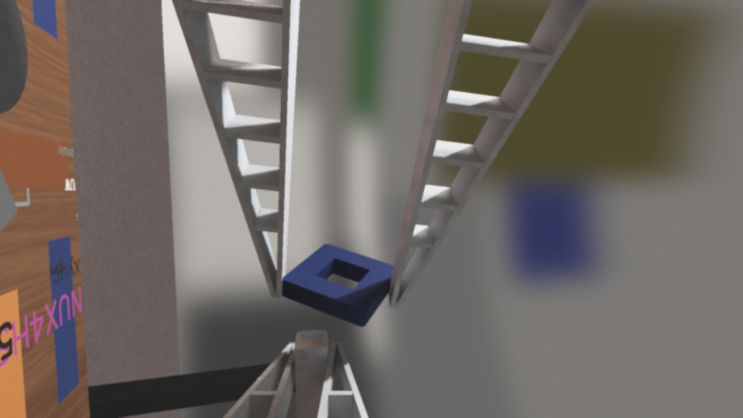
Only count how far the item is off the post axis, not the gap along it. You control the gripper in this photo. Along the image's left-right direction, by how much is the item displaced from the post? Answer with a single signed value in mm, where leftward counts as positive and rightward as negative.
-9.6 mm

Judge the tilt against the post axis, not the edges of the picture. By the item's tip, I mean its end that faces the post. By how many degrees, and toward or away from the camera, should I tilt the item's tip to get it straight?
13.2 degrees, toward the camera.

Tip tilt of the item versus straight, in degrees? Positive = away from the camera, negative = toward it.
+13.2°

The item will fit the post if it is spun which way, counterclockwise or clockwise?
counterclockwise

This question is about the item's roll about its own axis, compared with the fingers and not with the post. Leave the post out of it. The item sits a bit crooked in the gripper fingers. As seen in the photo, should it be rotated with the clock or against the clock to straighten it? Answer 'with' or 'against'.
against

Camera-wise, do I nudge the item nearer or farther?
nearer

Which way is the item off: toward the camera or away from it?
Away from the camera, 12.8 mm.

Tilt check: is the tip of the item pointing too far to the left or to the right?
left

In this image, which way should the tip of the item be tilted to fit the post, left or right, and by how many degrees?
Right, 6.6 degrees
